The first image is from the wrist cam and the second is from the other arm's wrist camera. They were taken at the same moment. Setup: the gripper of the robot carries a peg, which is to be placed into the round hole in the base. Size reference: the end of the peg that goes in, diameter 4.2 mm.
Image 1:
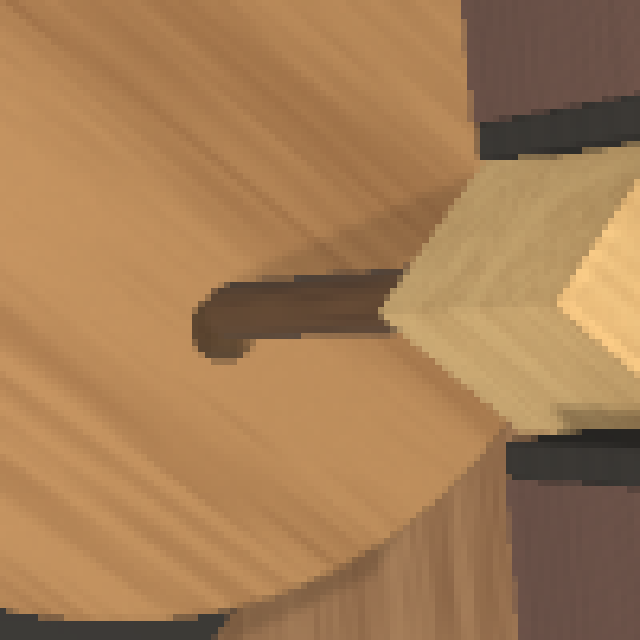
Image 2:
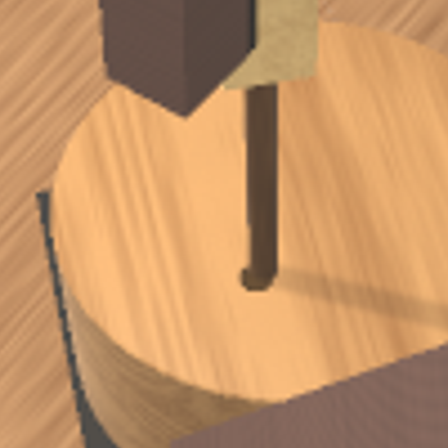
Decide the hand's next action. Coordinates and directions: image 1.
Move the peg 1.2 mm down in the image. Then guide it straight in.
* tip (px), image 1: (233, 310)
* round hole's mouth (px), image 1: (224, 327)
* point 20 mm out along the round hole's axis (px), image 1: (325, 323)
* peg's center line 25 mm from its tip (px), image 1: (368, 302)
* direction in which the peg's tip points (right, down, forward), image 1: [-0.52, 0.09, 0.85]
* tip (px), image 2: (263, 269)
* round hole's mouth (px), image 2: (256, 277)
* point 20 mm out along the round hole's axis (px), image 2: (252, 188)
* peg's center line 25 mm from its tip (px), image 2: (261, 155)
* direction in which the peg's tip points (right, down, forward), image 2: [-0.03, 0.45, 0.89]
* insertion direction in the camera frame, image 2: [-0.02, 0.46, 0.89]
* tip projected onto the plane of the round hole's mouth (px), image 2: (263, 273)
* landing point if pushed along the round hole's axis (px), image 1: (228, 311)
